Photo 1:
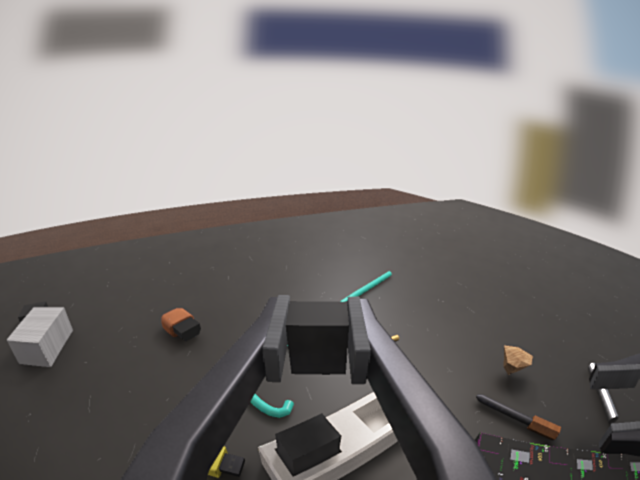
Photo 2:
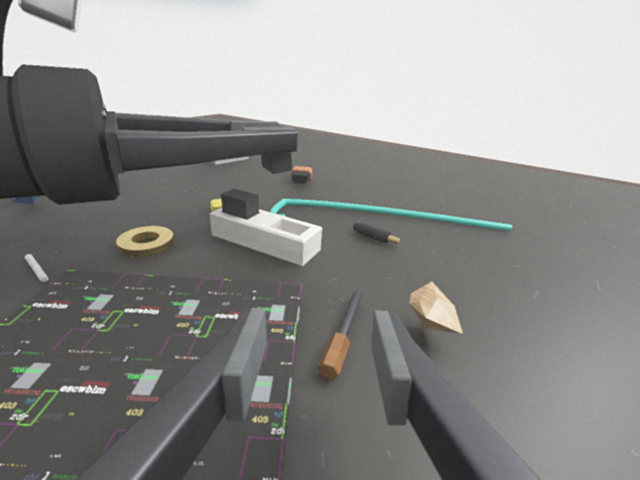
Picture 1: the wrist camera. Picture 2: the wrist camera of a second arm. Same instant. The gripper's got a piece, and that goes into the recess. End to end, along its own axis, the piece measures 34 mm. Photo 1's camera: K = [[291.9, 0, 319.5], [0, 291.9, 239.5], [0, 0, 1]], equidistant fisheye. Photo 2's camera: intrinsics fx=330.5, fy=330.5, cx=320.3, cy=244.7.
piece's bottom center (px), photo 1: [318, 362]
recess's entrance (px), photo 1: [381, 410]
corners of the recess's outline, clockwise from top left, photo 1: [352, 411], [388, 390], [410, 408], [373, 433]
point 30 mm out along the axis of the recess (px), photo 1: [390, 377]
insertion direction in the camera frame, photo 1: [-0.03, 0.94, 0.33]
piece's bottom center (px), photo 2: [277, 168]
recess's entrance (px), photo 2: [290, 226]
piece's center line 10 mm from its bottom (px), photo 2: [275, 157]
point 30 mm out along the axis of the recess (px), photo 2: [290, 192]
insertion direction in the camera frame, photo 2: [-0.06, 0.87, 0.49]
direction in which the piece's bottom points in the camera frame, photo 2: [0.04, 0.87, 0.49]
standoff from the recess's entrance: 37.8 mm
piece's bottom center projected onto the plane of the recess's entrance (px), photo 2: [277, 208]
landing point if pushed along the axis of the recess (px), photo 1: [317, 405]
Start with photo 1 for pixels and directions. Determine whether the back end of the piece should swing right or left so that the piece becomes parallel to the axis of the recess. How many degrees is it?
right, 2 degrees
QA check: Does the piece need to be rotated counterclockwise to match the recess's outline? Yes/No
Yes
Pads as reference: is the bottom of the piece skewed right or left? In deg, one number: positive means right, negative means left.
1
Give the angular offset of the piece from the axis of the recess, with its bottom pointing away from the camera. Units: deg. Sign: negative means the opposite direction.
6
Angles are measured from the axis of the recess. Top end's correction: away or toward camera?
away
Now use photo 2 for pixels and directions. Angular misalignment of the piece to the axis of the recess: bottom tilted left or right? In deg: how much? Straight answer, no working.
right, 6 degrees
